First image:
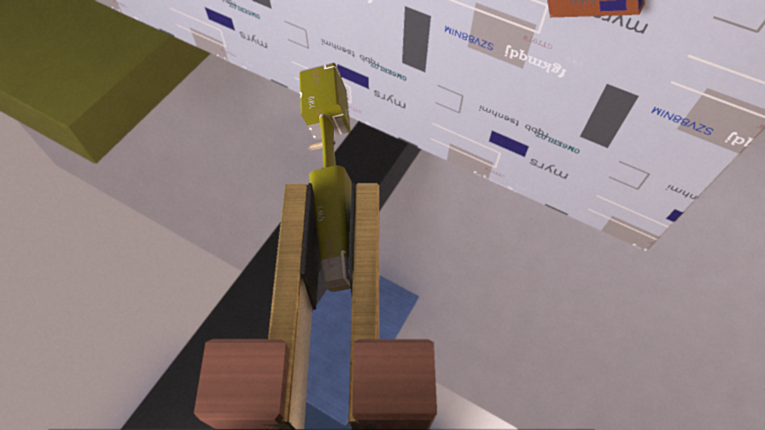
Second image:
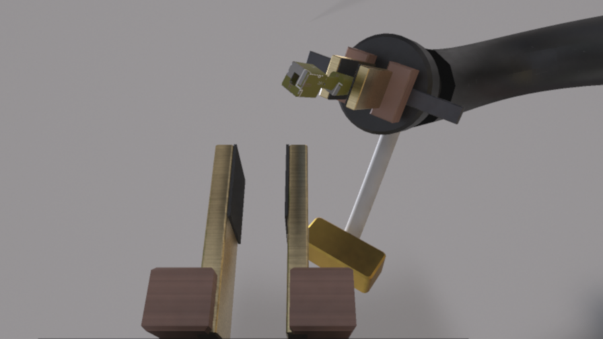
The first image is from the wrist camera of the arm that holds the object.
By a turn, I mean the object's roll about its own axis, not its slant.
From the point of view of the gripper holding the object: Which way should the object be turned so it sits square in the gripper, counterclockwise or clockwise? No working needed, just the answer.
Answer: Clockwise
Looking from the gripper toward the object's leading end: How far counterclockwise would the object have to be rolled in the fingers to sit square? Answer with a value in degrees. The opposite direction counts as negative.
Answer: -12
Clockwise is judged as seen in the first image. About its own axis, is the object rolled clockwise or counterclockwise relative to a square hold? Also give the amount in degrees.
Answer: Counterclockwise, 12°
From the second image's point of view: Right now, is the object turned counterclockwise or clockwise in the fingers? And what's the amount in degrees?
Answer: Clockwise, 12°
